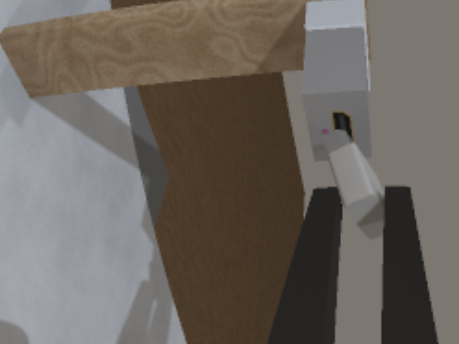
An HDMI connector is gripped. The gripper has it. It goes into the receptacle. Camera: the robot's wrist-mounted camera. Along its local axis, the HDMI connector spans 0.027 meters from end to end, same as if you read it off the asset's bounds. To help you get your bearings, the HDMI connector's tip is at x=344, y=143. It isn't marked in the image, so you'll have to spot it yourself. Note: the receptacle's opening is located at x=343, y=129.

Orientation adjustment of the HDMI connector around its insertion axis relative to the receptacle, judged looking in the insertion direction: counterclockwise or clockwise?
clockwise
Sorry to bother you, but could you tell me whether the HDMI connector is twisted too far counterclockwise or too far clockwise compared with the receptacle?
Counterclockwise
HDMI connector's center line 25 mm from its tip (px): x=369, y=211
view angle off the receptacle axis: 47°
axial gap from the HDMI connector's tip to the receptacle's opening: 0.004 m
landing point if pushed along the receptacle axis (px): x=344, y=131
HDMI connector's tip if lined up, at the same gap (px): x=343, y=140
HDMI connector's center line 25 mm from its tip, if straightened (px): x=345, y=215
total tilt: 14°
